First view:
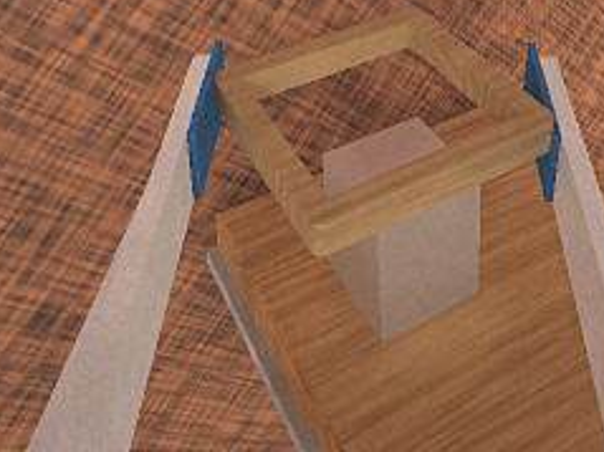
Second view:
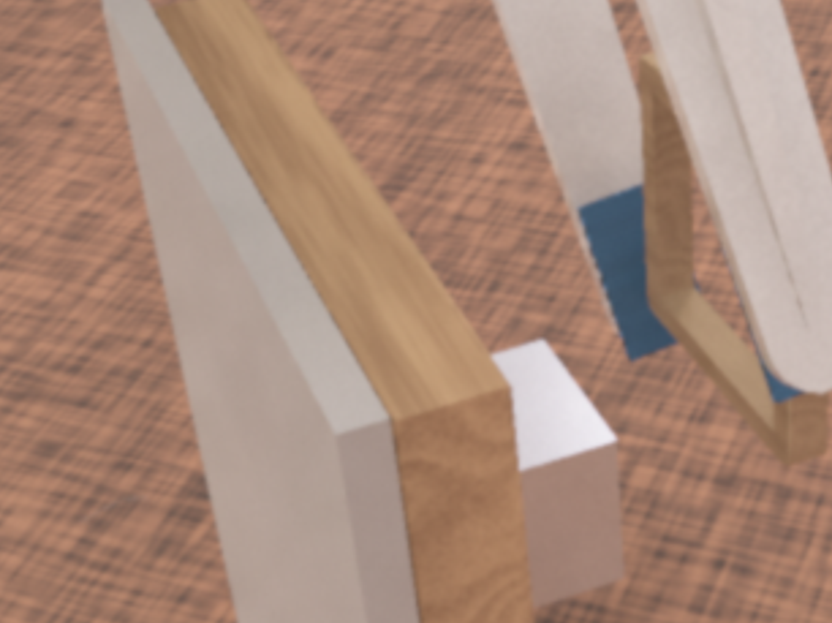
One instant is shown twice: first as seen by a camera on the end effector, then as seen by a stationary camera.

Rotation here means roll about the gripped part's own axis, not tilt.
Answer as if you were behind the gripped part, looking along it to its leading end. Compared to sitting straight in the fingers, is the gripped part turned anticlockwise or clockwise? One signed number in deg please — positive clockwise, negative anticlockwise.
-30

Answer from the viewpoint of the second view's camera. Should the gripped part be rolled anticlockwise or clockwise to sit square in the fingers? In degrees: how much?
Anticlockwise, 30°

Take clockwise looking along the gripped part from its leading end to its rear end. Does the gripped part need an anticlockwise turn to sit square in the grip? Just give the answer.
Yes

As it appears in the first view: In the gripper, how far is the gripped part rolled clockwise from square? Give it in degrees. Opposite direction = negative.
-30
